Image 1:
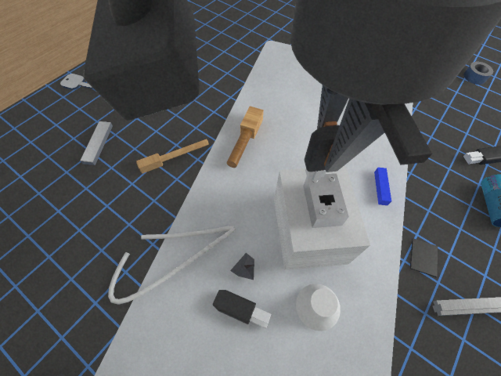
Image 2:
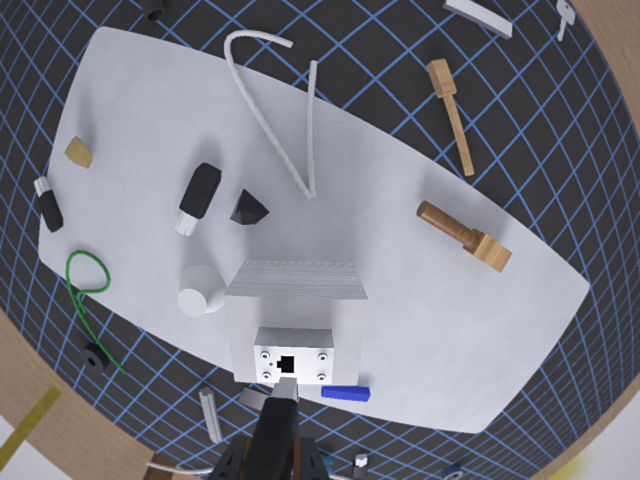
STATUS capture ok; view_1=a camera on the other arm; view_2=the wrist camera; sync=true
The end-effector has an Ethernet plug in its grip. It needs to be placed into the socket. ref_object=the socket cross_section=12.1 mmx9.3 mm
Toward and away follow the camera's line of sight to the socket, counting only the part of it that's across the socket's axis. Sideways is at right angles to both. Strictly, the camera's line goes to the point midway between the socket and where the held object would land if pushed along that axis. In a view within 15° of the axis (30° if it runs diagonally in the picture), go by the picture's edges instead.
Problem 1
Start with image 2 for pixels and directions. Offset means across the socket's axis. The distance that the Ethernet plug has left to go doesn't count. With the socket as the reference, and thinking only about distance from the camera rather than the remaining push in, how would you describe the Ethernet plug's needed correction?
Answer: Further from the camera
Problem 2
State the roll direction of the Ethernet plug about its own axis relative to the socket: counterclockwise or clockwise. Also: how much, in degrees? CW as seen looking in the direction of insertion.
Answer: counterclockwise, 3°
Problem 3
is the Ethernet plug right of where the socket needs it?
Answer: yes
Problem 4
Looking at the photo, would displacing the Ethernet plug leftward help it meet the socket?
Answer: Yes
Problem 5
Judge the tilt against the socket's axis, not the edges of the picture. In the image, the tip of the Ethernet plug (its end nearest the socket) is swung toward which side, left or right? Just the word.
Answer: right
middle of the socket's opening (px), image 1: (326, 198)
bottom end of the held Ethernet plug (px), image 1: (314, 173)
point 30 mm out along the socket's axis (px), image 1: (337, 179)
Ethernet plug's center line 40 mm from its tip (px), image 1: (326, 142)
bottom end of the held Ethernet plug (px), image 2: (289, 387)
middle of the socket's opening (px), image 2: (287, 364)
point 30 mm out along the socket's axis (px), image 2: (283, 407)
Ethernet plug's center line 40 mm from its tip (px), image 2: (268, 471)
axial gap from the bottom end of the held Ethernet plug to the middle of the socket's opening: 34 mm
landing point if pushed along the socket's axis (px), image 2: (293, 338)
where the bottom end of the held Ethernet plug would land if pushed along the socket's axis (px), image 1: (305, 196)
